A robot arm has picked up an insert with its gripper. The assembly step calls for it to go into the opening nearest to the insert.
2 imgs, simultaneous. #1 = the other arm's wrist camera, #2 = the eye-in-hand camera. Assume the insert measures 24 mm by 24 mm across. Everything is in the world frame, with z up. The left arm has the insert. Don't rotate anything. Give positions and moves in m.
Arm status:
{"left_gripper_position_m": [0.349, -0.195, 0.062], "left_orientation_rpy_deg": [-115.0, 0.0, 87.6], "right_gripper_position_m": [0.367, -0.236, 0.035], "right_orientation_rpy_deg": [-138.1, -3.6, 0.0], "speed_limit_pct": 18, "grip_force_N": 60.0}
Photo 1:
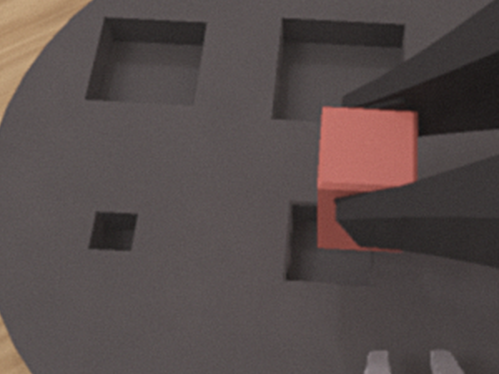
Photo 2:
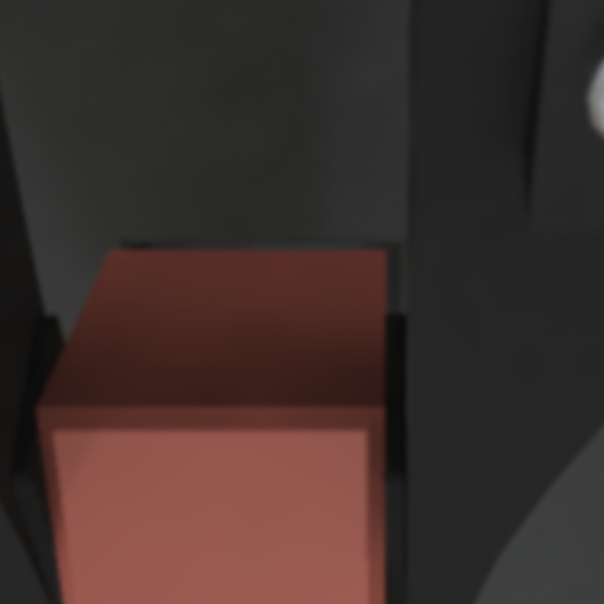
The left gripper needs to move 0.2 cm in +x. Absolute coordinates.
[0.351, -0.195, 0.062]
